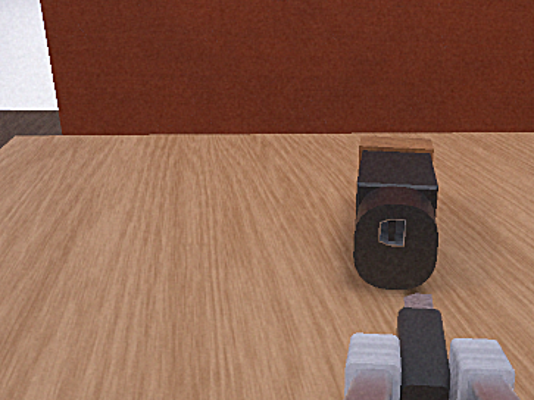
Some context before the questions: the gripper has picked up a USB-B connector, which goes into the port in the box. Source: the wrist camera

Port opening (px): [392, 232]
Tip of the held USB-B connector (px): [416, 306]
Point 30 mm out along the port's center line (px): [392, 267]
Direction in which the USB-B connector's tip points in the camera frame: [0.02, -0.44, 0.90]
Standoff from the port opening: 42.8 mm
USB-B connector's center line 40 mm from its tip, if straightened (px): [423, 387]
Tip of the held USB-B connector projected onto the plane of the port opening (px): [412, 250]

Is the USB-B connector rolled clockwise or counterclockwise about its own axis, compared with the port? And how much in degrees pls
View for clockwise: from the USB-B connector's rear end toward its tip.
0°

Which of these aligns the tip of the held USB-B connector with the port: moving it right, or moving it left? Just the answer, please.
Left

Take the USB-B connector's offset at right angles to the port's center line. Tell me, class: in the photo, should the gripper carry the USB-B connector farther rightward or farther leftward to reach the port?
It should carry it farther leftward.

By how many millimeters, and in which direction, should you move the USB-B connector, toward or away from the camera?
6.7 mm toward the camera

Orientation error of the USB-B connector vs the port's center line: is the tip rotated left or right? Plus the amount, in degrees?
0°
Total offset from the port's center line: 9.2 mm
